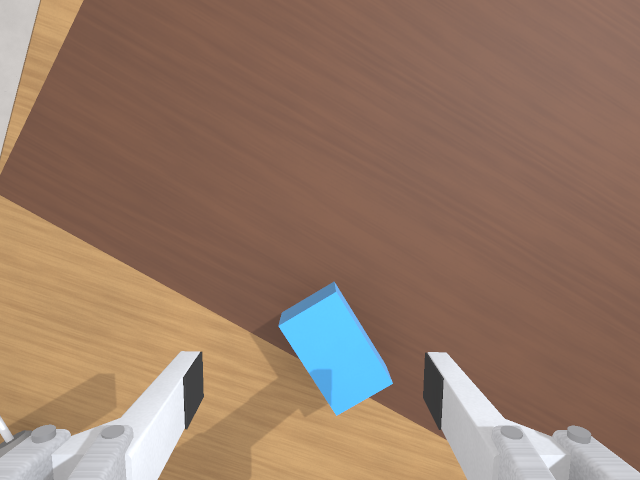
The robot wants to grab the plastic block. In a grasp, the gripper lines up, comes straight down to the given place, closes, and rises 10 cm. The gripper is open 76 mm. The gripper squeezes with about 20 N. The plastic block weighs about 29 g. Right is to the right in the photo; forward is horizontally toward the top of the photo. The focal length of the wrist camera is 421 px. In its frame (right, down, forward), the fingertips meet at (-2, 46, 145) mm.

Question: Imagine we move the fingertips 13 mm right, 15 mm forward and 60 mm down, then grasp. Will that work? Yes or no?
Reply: No

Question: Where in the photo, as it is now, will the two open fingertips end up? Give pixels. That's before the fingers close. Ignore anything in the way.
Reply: (261, 287) and (419, 288)

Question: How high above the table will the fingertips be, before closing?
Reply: 9 mm

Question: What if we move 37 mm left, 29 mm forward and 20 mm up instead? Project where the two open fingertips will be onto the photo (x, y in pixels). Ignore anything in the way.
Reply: (52, 311) and (317, 313)

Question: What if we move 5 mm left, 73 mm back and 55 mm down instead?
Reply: (227, 462) and (380, 463)
